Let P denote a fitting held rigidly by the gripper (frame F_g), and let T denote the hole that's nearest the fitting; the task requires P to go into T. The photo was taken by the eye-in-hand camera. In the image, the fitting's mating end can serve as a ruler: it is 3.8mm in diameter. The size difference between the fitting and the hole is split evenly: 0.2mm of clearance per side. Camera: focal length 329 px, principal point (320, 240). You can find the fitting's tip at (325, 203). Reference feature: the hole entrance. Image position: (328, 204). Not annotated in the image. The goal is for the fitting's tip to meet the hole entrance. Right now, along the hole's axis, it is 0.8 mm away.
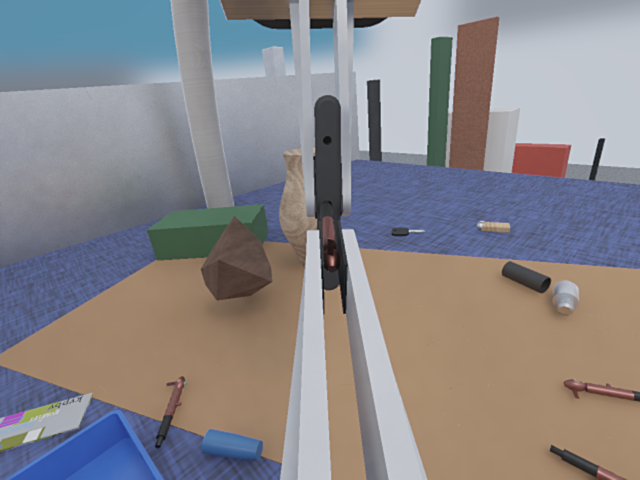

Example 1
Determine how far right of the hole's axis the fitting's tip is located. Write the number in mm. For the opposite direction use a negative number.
-1

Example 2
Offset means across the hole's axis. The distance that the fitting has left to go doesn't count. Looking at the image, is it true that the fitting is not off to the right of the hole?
Yes

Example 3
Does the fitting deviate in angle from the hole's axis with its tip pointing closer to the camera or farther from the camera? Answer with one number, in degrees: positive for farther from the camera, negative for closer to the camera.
-8

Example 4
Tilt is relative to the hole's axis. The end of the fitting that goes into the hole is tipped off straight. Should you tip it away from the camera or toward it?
away

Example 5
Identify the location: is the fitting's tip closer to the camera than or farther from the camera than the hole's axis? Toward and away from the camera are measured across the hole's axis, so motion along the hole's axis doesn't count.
Closer

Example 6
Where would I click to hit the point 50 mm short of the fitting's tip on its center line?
(330, 258)

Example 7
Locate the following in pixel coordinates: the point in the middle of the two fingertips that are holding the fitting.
(329, 243)

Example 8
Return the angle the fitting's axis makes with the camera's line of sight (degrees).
25°

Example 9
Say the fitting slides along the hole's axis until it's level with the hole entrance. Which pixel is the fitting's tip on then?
(325, 203)
